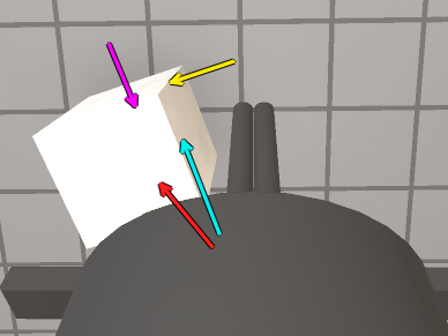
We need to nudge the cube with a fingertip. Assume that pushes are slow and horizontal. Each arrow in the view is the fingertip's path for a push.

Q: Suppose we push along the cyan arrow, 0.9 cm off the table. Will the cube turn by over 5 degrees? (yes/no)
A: yes
